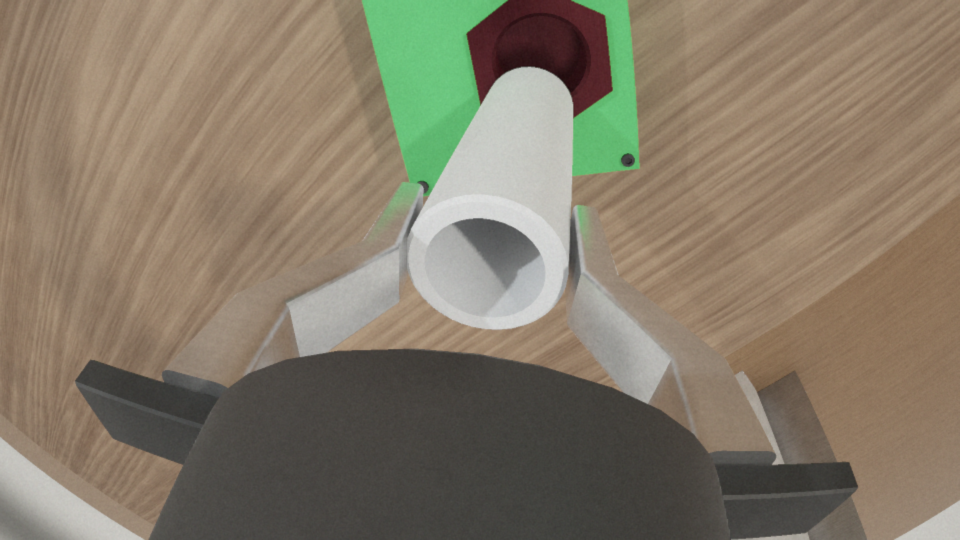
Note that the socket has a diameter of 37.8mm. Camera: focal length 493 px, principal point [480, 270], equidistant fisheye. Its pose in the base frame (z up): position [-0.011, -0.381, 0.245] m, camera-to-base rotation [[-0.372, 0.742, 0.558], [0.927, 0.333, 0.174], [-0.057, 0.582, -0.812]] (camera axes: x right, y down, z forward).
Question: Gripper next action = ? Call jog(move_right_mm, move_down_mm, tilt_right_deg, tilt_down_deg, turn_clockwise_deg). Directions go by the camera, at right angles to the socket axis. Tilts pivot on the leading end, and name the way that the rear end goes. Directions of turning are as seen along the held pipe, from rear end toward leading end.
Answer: jog(4.4, -19.9, 7, -1, 0)
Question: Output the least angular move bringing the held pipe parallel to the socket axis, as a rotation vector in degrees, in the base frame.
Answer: [-6, -3, 0]
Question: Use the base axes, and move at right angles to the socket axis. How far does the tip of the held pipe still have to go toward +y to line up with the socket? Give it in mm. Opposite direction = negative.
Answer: -3.3
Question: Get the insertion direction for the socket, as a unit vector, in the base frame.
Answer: [0.00, 0.00, -1.00]
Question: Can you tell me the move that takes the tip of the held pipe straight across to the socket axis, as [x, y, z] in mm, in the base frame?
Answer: [-20.1, -3.3, 0.0]
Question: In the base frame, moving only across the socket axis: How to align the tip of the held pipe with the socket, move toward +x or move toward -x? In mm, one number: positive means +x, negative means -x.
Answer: -20.1
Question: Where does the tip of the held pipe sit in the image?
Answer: [529, 108]
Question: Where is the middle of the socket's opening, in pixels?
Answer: [541, 61]
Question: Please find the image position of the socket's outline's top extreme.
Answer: [543, 16]
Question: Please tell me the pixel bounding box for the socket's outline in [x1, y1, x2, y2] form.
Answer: [495, 16, 587, 104]
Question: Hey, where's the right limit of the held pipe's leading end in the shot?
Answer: [572, 112]
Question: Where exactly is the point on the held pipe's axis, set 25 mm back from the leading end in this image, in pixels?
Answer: [523, 129]
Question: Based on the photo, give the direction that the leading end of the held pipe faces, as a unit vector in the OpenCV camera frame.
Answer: [0.17, -0.59, 0.79]
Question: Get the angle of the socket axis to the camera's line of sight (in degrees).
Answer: 12°
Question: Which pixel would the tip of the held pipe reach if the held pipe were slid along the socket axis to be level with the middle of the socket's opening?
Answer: [529, 106]
